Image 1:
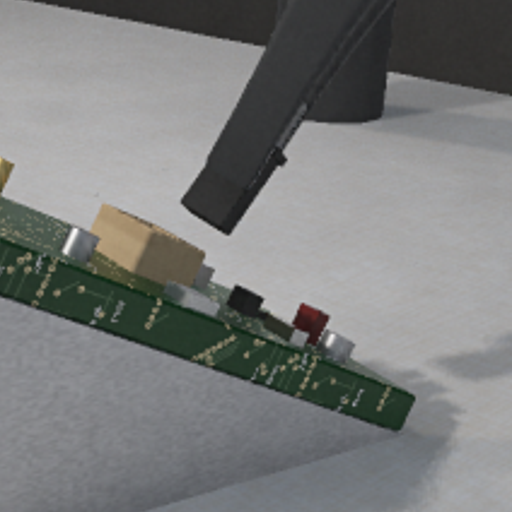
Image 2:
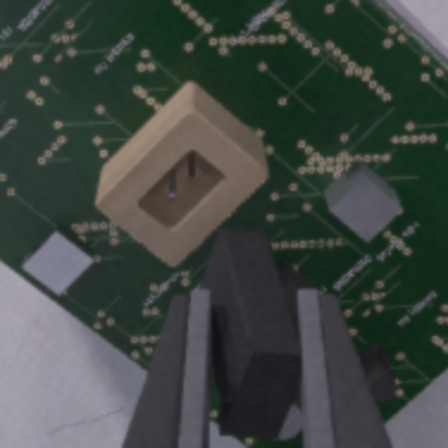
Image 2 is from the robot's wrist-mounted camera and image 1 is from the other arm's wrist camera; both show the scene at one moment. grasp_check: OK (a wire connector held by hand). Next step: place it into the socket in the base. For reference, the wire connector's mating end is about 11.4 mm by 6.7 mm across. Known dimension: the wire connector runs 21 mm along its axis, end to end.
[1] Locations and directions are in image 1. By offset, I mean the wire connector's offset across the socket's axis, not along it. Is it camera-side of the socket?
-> No.
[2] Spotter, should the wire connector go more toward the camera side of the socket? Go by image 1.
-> Yes
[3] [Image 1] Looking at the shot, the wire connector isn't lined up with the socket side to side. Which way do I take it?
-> Left
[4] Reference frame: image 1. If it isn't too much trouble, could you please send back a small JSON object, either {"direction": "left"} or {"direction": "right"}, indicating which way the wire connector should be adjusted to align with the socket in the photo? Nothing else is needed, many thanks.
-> {"direction": "left"}
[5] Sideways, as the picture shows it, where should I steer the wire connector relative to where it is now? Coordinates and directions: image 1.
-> Further left
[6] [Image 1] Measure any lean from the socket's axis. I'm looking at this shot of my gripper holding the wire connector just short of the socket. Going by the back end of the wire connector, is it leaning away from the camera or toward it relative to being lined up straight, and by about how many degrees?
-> Away from the camera, 7°
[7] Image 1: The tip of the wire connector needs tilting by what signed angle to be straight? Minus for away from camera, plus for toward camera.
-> -7°
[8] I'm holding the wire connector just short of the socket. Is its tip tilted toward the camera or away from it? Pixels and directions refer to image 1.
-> Toward the camera.
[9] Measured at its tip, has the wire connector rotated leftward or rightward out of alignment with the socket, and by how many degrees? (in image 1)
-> Leftward, 10°
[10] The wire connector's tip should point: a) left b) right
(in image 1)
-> b
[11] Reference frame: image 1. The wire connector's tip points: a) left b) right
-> a
